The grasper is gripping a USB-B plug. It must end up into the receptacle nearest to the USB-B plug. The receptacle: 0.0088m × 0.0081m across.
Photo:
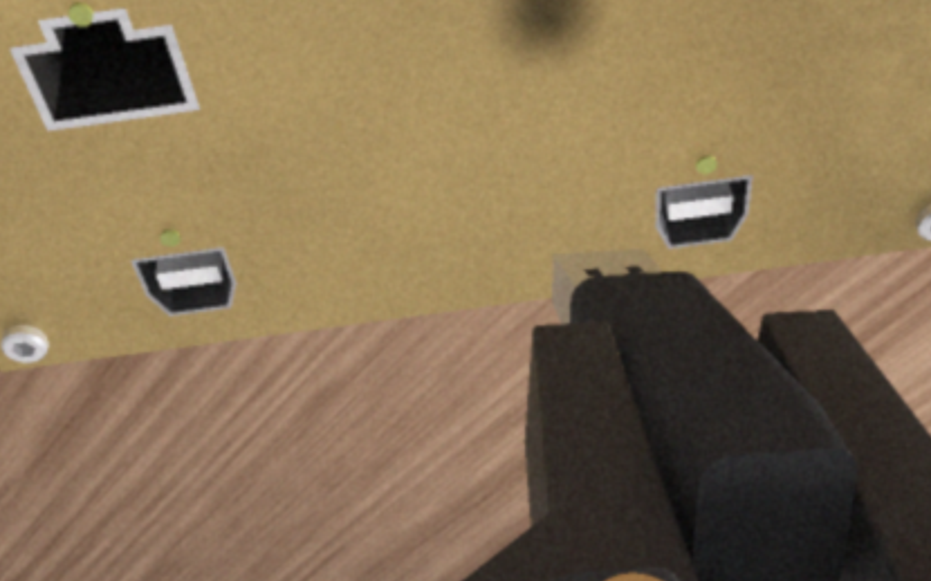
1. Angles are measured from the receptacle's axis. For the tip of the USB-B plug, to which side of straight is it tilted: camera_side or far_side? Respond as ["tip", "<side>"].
["tip", "far_side"]

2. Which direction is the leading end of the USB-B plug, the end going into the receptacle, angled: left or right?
left

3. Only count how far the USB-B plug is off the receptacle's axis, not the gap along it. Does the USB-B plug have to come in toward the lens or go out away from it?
out

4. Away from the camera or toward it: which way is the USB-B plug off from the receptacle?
toward

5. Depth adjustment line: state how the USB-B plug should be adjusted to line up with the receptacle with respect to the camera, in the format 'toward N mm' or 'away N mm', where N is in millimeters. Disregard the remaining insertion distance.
away 13.1 mm

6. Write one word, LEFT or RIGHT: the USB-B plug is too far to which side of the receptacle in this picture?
LEFT

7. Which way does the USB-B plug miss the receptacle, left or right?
left

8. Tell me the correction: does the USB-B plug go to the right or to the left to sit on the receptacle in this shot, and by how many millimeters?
To the right, 11.3 millimeters

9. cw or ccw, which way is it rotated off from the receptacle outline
cw
